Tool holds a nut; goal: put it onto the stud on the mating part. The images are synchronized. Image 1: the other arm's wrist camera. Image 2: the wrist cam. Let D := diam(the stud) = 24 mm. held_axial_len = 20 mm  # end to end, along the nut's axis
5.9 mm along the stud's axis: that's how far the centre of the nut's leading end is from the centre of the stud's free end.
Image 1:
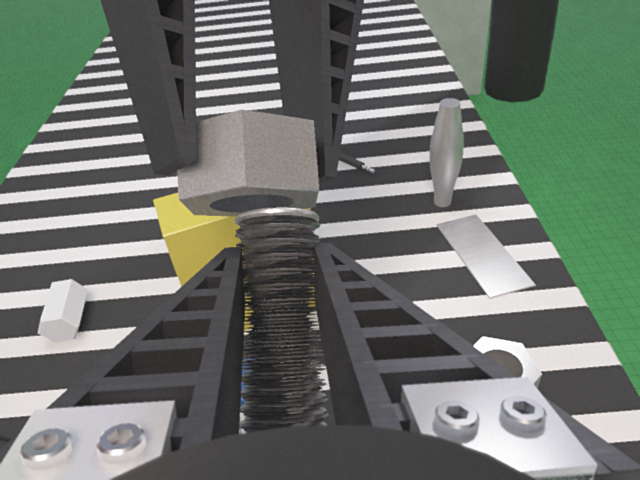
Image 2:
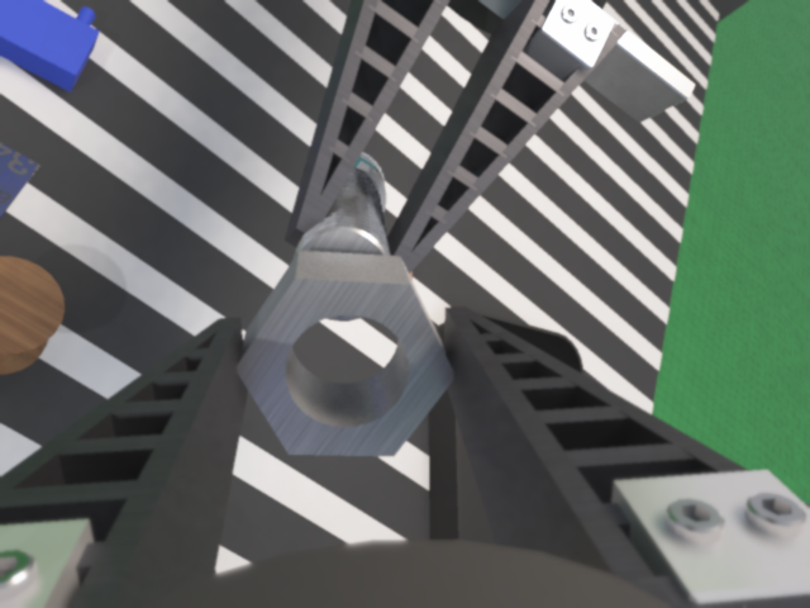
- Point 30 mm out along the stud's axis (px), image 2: [338, 323]
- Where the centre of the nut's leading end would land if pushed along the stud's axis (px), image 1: [252, 224]
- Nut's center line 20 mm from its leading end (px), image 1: [248, 138]
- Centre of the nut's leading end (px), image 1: [252, 204]
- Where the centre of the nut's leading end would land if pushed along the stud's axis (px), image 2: [345, 324]
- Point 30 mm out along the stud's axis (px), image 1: [274, 113]
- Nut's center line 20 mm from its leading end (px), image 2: [347, 371]
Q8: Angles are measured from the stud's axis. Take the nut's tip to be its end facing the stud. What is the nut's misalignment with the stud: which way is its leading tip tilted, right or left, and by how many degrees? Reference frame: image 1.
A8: Right, 2.2 degrees
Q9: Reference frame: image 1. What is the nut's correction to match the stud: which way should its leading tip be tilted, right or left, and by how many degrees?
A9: Left, 2.2 degrees
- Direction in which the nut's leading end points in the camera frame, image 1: [0.08, 0.99, -0.12]
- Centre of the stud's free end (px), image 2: [341, 275]
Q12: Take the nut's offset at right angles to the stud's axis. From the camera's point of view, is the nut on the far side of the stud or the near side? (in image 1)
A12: The far side
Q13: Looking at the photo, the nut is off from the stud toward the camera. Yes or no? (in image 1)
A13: No
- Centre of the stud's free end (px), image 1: [277, 216]
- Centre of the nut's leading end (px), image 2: [344, 334]
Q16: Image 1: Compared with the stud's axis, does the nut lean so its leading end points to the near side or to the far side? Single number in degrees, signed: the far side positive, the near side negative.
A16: 1.3
